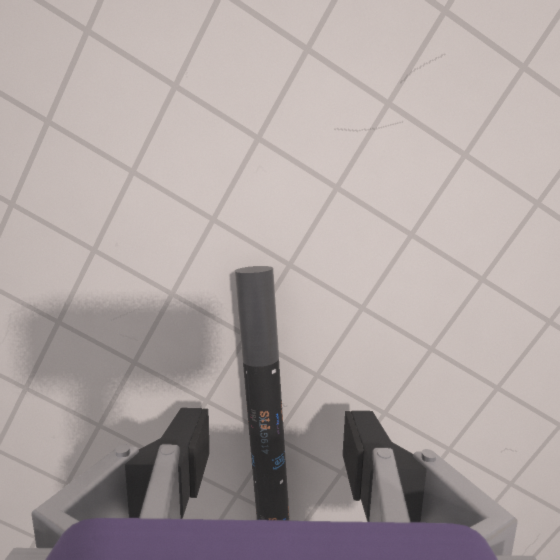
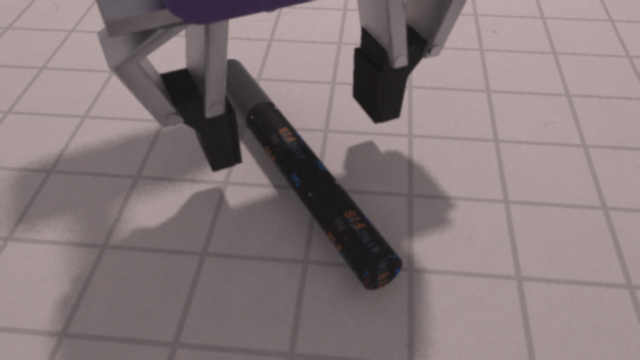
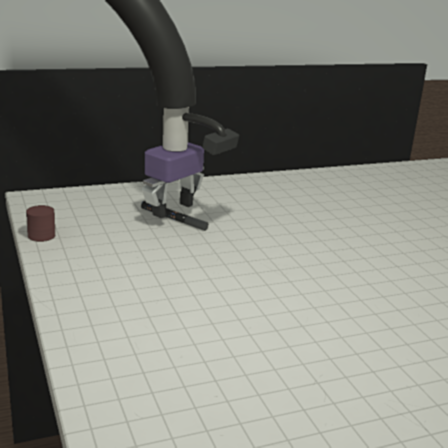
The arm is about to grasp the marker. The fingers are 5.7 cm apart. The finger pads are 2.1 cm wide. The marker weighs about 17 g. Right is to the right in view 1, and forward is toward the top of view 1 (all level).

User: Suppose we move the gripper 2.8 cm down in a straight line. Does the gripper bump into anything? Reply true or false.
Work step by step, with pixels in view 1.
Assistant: Path of the gripper's tip: (276, 431) to (277, 397)
Height above the table: 2.0 cm to -0.8 cm
After 2.0 cm, a finger hits the table at (341, 387).
Answer: true
